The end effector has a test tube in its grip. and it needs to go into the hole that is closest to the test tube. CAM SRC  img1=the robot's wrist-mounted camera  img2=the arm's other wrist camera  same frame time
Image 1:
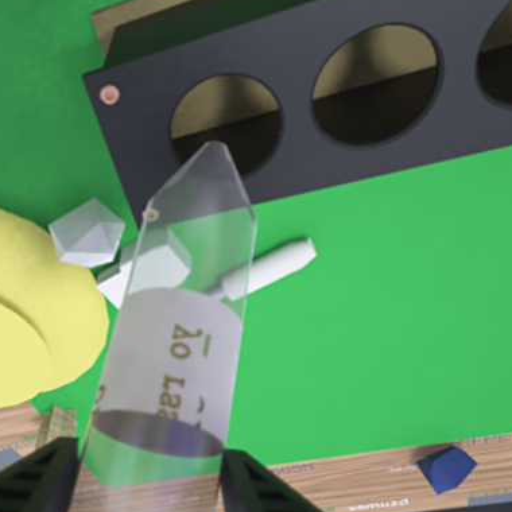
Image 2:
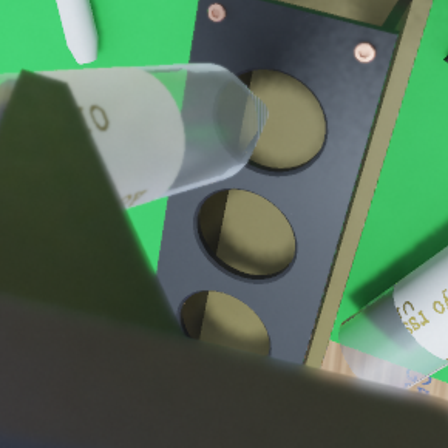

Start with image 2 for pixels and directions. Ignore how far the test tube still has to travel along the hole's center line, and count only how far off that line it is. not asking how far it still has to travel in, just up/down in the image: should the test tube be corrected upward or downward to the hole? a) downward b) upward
a

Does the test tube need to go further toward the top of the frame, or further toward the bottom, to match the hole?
Further toward the bottom

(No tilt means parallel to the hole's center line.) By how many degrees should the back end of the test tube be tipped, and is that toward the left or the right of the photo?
12.1°, toward the right.

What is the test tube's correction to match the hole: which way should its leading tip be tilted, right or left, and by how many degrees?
Left, 12.1 degrees

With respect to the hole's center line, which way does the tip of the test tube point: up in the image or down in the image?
Down

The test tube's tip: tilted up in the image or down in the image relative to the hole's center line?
Down

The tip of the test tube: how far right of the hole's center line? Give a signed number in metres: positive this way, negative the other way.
-0.0022

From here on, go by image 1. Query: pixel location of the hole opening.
(224, 132)

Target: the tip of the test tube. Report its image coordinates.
(214, 150)

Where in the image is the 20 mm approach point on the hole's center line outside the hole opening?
(229, 171)

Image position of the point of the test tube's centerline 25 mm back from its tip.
(199, 227)

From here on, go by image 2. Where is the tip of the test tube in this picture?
(256, 113)

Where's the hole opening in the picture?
(267, 123)

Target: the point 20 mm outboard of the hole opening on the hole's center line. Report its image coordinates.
(240, 158)

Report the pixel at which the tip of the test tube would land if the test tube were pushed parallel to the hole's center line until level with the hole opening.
(260, 108)

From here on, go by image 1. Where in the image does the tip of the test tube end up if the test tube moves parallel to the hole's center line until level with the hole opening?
(214, 145)
